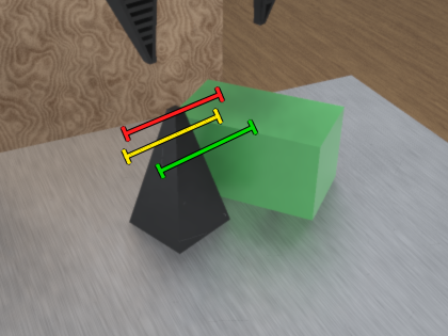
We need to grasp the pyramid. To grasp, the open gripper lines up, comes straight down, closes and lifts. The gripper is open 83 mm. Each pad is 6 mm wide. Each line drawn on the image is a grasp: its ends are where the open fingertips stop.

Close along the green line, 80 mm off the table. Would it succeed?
No
